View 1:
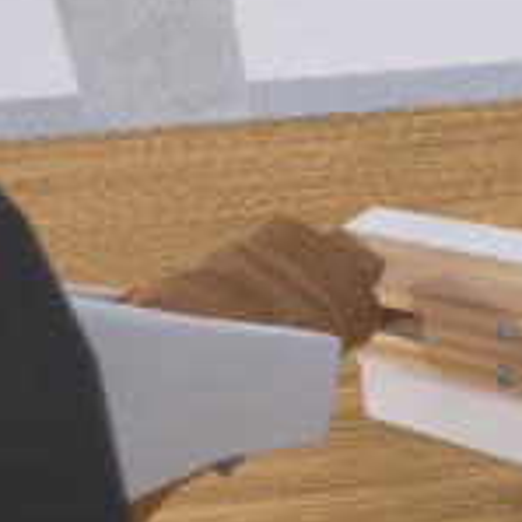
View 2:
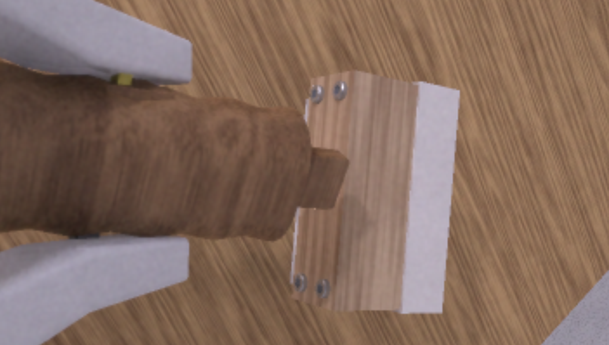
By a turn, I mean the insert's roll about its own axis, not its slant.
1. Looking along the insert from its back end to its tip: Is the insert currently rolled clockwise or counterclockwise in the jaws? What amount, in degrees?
Clockwise, 26°
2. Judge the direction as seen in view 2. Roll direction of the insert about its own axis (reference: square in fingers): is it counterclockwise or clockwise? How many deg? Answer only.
Clockwise, 26°
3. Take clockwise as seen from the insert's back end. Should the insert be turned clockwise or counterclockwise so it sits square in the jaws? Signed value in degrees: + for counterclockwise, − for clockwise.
26
